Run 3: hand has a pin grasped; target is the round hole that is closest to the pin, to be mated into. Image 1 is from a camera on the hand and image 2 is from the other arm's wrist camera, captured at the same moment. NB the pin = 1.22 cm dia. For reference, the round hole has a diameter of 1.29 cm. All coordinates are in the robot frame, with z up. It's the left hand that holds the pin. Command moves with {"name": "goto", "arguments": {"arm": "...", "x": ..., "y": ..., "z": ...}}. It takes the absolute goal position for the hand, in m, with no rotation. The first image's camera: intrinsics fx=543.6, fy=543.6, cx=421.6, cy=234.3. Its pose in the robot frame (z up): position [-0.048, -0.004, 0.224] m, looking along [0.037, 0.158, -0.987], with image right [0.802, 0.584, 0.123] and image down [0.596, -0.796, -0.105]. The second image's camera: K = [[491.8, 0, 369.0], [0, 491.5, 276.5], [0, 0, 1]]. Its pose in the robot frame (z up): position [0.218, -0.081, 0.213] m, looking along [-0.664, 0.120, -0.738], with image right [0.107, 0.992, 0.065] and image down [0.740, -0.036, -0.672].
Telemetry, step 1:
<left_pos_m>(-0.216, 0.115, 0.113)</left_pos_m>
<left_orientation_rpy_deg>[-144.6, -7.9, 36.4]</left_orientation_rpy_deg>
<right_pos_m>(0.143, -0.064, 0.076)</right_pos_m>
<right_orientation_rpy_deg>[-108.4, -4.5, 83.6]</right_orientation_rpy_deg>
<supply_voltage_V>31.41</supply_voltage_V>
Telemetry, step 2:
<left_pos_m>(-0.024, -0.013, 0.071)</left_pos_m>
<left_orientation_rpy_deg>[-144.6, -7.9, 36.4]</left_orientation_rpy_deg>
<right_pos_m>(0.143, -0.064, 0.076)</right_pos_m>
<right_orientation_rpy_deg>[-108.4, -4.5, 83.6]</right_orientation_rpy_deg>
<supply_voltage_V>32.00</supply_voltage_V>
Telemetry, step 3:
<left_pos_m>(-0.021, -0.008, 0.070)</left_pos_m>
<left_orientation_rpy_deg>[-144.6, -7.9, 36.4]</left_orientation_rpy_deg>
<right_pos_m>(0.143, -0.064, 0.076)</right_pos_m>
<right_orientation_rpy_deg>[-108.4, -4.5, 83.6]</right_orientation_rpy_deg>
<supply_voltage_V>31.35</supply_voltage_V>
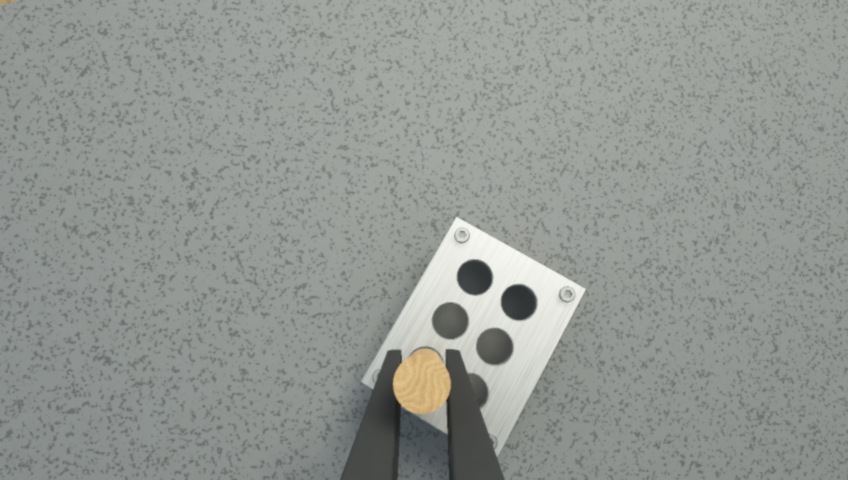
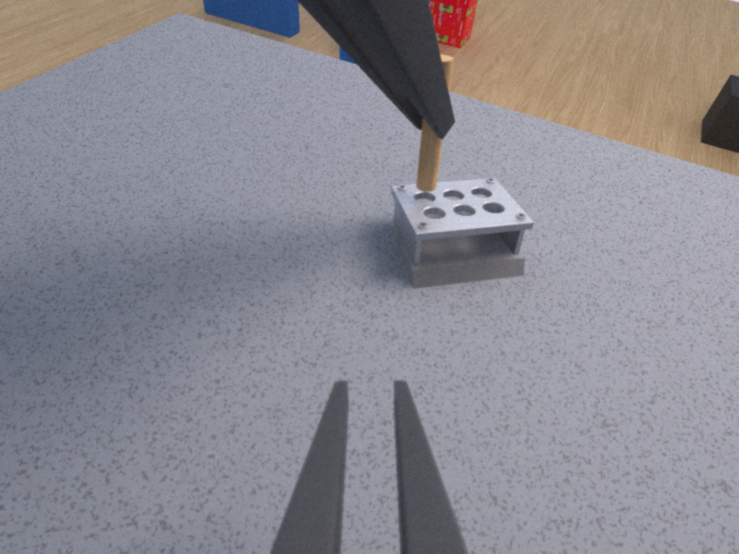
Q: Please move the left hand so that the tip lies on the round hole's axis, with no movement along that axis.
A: {"name": "goto", "arguments": {"arm": "left", "x": -0.021, "y": -0.008, "z": 0.070}}

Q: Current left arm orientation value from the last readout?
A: [-144.6, -7.9, 36.4]
